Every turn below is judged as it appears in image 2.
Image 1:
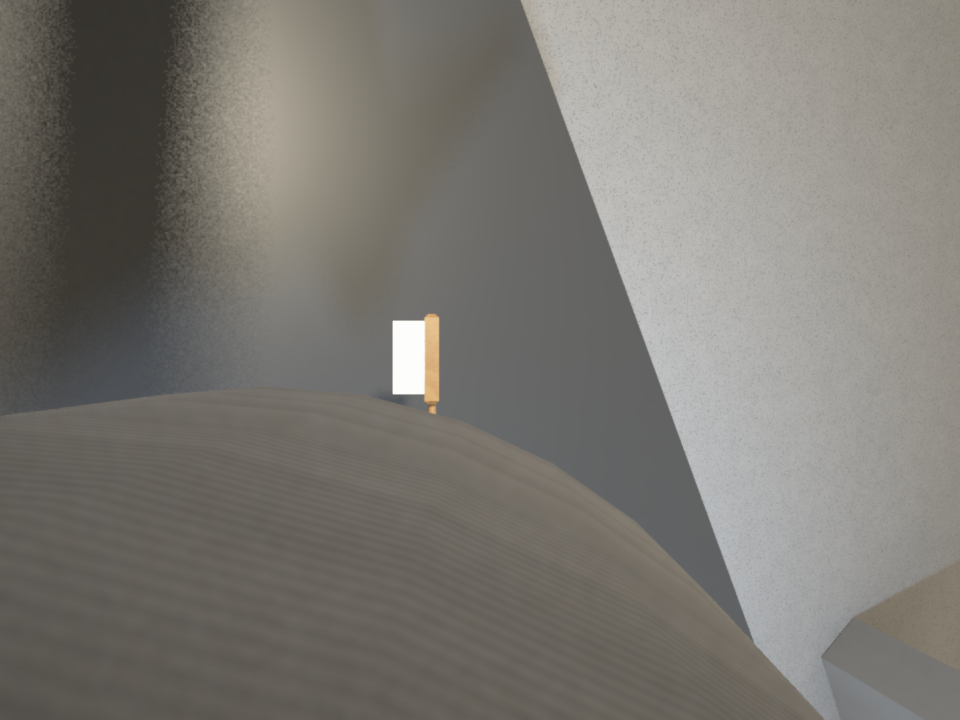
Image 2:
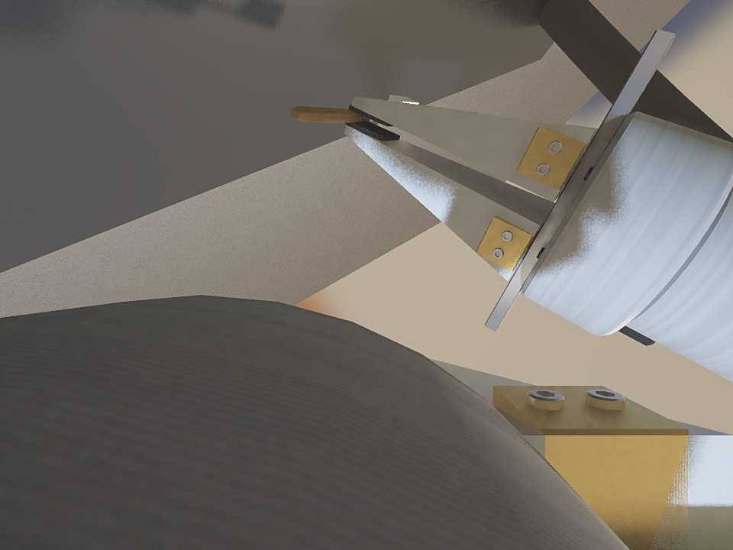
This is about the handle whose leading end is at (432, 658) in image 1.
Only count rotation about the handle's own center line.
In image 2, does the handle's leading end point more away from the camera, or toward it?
Toward
